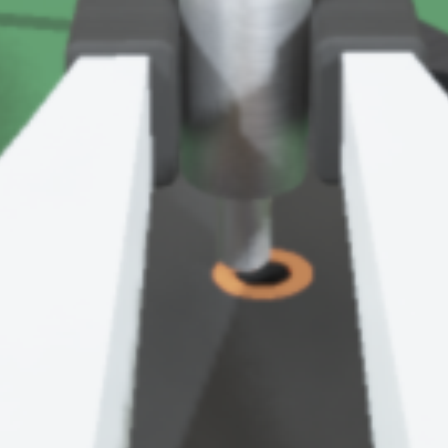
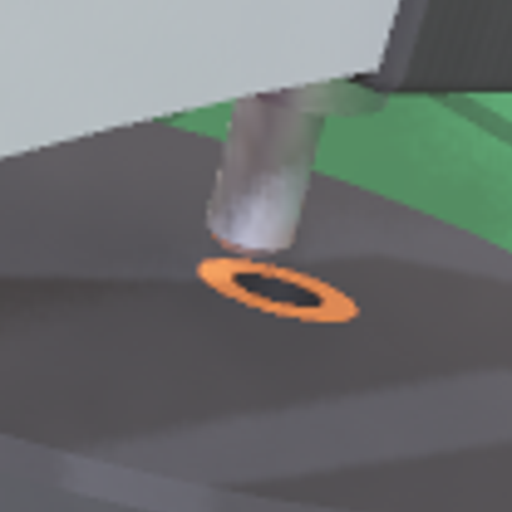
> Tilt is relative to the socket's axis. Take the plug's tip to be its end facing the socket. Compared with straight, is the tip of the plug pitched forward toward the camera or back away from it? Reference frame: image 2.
The tip is pitched back away from the camera.
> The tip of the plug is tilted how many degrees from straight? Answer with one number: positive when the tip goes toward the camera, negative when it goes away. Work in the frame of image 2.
-4.4°
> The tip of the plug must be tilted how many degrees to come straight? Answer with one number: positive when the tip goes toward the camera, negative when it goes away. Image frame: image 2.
+4.4°
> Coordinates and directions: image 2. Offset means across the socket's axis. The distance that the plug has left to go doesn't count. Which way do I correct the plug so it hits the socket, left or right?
right
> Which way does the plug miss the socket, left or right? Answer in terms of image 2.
left
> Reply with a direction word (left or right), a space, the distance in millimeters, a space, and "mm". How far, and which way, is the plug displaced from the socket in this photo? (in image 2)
left 2.7 mm
